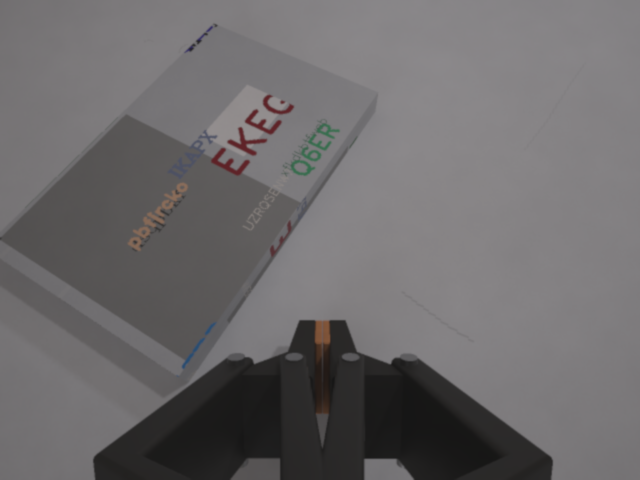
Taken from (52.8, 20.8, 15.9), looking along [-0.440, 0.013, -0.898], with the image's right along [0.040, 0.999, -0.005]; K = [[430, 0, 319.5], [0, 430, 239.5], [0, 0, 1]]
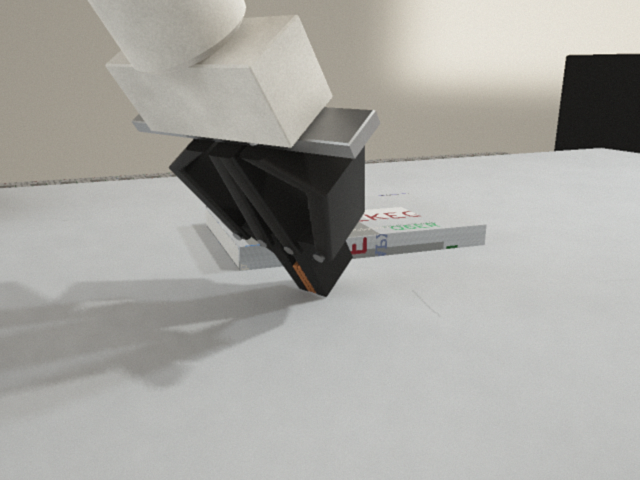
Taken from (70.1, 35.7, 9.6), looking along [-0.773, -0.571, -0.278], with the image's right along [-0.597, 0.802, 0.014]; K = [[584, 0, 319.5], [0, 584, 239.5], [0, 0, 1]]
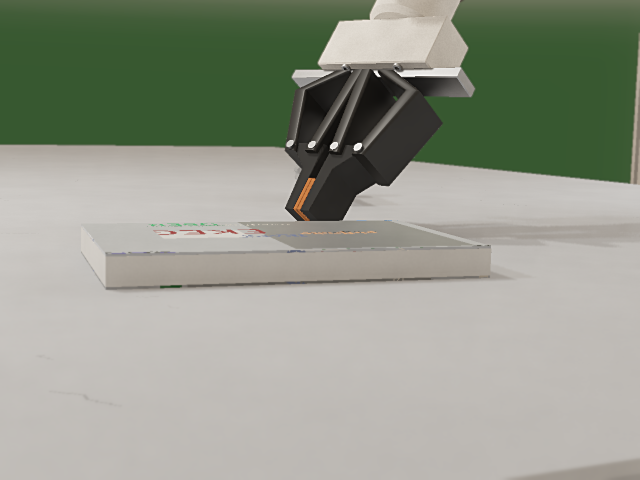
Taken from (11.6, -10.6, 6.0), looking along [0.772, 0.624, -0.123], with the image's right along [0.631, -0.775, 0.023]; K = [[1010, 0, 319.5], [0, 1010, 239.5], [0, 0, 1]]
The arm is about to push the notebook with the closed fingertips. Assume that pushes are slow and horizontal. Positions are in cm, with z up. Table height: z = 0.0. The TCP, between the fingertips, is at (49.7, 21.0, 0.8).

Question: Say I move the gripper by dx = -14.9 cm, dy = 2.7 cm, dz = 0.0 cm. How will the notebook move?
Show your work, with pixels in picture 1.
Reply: The push goes from (322, 352) to (363, 49).
In picture 1, it goes mostly up.
The center of mass is at (203, 171).
The push's line passes right of the center of mass.
Pushing up, right of the center of mass, turns it counterclockwise.
Answer: It slides, and turns counterclockwise by about 10° (seen from above).

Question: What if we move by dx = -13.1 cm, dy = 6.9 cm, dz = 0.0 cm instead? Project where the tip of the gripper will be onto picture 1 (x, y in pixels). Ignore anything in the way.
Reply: (453, 72)

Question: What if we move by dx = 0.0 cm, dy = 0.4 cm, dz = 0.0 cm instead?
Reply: (333, 352)

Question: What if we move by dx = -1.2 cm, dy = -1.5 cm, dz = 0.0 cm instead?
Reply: (279, 320)

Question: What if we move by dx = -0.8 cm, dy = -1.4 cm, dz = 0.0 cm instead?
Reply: (282, 330)

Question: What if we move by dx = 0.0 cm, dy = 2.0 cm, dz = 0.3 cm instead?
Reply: (382, 348)
